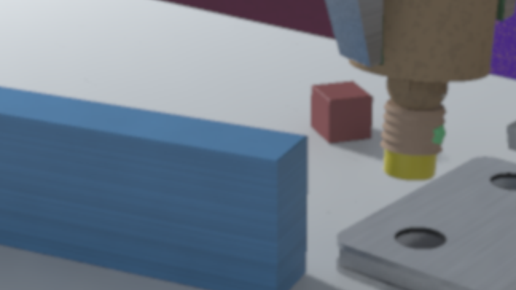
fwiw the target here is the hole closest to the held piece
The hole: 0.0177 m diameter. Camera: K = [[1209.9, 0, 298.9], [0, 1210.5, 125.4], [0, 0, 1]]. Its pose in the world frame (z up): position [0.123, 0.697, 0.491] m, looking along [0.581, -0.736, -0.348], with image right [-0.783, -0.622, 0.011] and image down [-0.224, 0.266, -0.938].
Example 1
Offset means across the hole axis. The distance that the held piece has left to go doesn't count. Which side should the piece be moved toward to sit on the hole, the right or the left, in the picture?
right

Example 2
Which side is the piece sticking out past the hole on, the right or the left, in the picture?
left

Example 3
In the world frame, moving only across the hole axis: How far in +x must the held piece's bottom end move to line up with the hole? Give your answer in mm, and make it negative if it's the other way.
+0.1

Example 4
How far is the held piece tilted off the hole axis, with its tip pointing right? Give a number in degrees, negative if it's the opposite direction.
-2

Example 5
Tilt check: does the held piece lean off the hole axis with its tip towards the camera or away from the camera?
Towards

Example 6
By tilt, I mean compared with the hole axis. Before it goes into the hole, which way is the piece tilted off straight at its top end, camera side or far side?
Far side

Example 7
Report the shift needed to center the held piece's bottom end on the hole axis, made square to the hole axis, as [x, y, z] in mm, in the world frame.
[0.1, -9.0, 0.0]

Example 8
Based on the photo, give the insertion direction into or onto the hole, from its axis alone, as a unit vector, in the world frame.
[0.00, 0.00, -1.00]

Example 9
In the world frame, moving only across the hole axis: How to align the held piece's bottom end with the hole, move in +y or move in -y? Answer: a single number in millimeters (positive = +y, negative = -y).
-9.0

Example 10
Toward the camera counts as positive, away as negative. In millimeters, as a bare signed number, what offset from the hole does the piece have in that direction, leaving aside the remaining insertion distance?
7.6
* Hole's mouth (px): [420, 238]
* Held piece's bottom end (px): [409, 173]
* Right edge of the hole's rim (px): [446, 239]
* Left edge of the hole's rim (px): [394, 236]
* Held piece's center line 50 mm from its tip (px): [423, 20]
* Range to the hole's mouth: 41.1 cm
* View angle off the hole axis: 65°

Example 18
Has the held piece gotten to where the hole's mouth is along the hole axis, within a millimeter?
No
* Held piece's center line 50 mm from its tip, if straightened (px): [415, 23]
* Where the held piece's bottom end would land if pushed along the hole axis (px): [405, 247]
